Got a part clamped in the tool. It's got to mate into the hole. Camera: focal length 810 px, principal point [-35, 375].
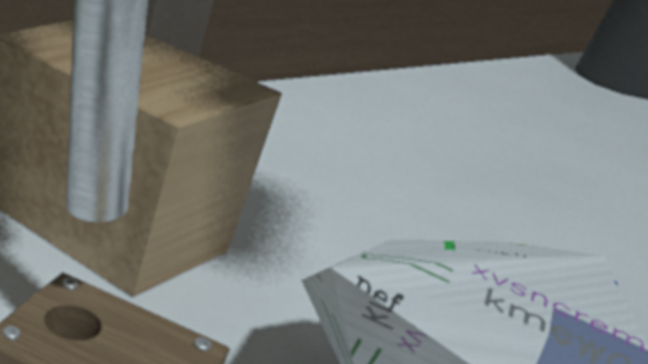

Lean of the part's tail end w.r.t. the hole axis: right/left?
Left
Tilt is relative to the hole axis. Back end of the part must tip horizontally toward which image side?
Right
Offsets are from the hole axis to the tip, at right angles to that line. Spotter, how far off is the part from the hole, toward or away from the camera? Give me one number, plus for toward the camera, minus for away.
-9 mm
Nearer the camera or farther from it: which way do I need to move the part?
Nearer the camera.
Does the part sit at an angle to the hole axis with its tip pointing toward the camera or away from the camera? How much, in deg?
5° away
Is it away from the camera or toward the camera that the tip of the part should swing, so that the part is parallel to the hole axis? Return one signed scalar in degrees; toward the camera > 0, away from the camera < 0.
5
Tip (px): [97, 204]
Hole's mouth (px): [72, 322]
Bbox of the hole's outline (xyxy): [43, 305, 102, 340]
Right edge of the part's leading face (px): [127, 207]
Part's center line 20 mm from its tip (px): [102, 122]
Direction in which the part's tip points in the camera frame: [0.06, 0.72, 0.69]
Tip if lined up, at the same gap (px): [94, 224]
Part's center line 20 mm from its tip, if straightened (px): [115, 120]
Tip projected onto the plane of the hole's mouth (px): [76, 301]
